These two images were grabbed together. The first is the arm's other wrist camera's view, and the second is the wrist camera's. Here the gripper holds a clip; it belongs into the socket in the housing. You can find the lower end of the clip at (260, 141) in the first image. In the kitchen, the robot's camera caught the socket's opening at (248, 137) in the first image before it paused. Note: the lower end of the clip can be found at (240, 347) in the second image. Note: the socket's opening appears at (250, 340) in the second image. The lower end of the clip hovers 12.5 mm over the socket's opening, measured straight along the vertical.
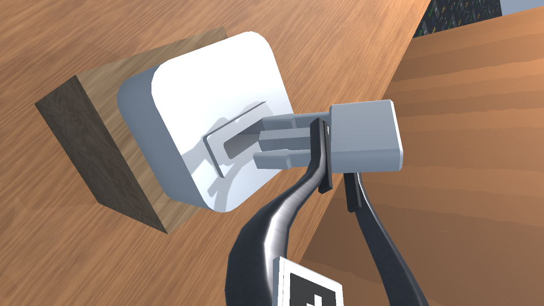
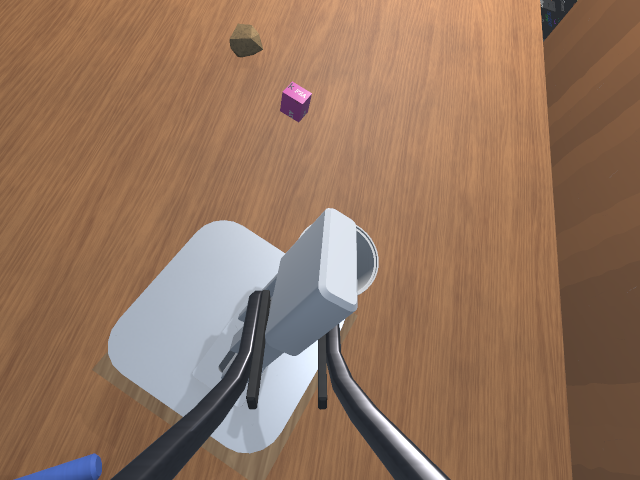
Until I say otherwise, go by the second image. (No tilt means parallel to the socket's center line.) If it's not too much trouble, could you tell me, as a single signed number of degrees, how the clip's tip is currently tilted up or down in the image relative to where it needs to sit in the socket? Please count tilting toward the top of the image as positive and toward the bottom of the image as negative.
-18°

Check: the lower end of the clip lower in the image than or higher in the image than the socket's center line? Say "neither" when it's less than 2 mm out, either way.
lower

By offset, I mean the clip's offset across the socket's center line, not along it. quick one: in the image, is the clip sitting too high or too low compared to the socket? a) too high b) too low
b

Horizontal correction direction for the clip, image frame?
right

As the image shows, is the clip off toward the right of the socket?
No

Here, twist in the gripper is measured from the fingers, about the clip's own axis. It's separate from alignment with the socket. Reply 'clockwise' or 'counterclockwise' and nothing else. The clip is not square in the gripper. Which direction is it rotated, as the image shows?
clockwise

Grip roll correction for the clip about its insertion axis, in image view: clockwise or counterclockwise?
counterclockwise

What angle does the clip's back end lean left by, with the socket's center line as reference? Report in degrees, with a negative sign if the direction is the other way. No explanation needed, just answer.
-25

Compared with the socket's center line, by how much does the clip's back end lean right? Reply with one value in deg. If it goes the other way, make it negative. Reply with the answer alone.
25

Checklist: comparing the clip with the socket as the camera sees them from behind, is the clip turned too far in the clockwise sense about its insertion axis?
No

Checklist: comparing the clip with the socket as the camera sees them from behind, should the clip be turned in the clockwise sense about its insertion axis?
Yes
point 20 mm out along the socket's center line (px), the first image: (283, 136)
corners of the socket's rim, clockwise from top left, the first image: (222, 143), (265, 116), (271, 132), (229, 160)
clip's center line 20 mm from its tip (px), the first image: (313, 138)
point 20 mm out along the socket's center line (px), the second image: (252, 329)
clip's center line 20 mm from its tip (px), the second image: (276, 314)
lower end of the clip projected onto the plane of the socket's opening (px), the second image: (240, 353)
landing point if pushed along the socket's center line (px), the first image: (239, 142)
